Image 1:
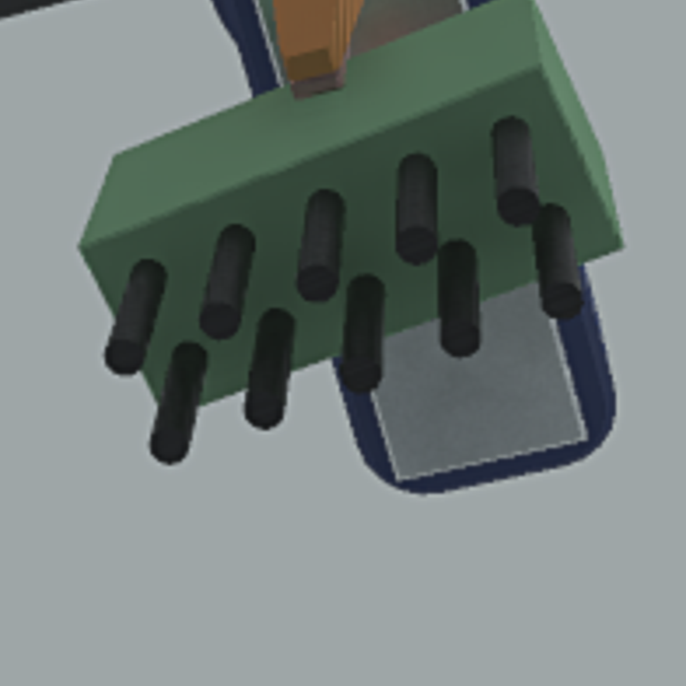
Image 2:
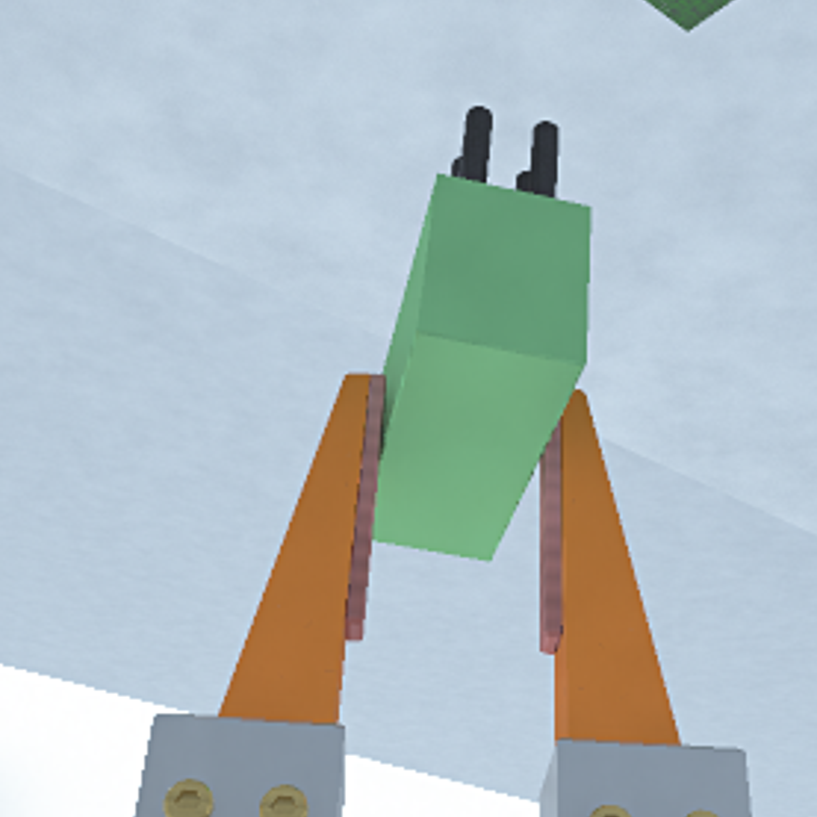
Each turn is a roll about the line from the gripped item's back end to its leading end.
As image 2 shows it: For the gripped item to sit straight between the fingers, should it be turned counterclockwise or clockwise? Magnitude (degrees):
counterclockwise, 8°

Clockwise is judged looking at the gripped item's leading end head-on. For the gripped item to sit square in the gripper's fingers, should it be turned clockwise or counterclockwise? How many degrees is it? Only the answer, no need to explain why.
clockwise, 8°

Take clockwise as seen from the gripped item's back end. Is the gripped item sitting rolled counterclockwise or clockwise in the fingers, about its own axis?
clockwise
